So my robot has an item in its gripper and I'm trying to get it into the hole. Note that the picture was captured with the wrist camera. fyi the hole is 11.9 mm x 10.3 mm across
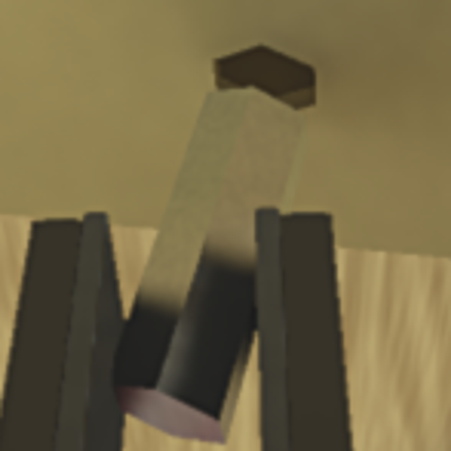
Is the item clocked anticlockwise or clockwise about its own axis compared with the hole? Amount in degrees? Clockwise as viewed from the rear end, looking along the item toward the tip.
1 degree clockwise
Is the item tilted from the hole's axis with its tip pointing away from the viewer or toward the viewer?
Toward
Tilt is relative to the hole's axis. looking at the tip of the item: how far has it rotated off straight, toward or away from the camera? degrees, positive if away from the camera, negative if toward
-8°
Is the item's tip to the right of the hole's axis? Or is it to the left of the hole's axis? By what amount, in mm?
0.2 mm left
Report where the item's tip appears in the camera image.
x=257, y=118
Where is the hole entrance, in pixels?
x=264, y=82
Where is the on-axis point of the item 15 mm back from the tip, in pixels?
x=211, y=266
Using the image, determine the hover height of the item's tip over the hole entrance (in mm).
3.9
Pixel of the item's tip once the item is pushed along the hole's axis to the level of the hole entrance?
x=262, y=86
